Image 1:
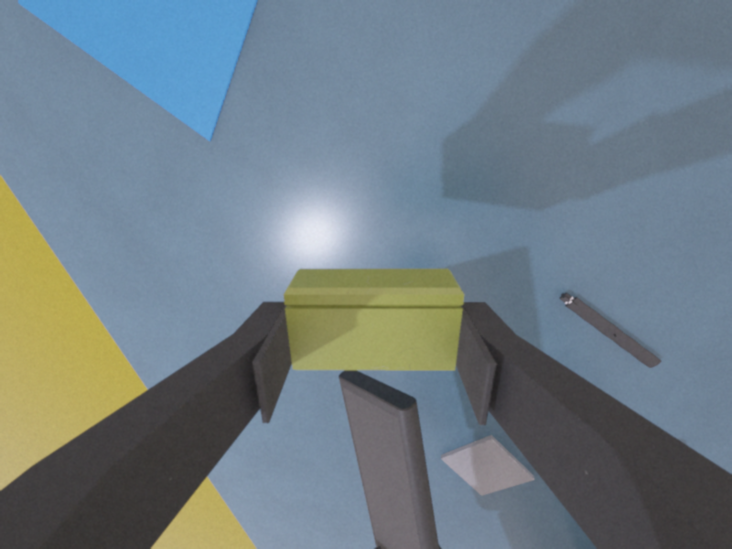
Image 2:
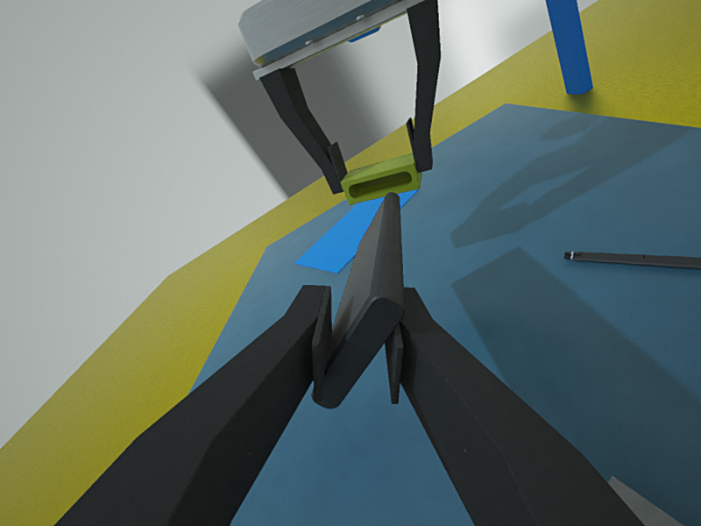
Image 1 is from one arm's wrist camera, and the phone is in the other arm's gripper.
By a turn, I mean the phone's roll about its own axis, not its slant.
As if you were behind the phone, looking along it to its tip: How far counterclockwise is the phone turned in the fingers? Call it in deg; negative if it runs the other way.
-26
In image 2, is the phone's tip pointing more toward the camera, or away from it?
Away
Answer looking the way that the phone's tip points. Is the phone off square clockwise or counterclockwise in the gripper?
Clockwise
